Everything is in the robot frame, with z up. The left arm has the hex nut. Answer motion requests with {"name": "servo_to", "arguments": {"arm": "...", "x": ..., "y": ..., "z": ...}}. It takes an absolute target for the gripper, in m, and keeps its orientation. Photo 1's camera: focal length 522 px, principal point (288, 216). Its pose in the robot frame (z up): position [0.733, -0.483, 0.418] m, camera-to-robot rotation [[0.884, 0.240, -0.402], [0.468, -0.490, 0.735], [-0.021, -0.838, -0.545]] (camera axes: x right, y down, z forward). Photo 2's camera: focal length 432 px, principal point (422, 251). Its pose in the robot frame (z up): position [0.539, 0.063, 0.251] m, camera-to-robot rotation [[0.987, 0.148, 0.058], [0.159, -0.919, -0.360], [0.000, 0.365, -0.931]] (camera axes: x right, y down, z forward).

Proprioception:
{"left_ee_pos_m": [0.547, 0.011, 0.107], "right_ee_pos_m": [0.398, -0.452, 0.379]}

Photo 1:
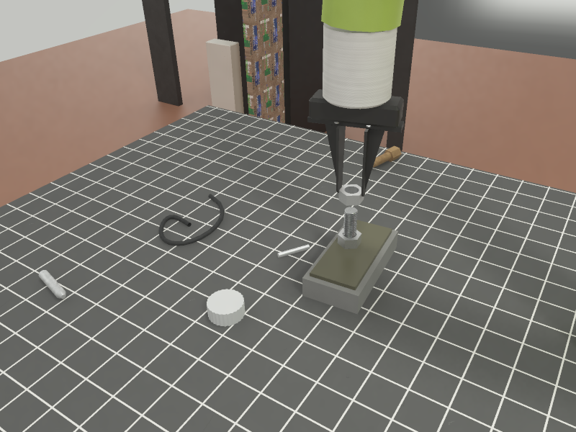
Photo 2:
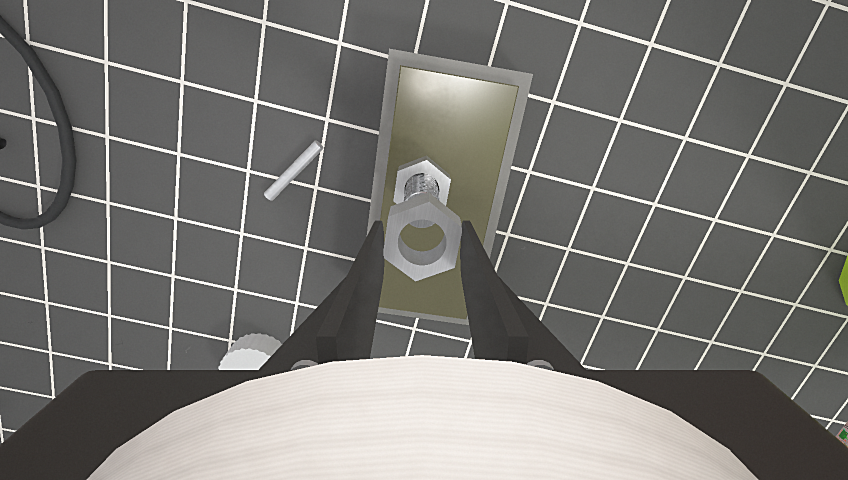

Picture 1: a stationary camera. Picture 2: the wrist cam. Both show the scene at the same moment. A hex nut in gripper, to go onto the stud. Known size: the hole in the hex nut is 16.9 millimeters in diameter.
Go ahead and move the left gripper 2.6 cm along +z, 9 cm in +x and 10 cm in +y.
{"name": "servo_to", "arguments": {"arm": "left", "x": 0.637, "y": 0.111, "z": 0.133}}
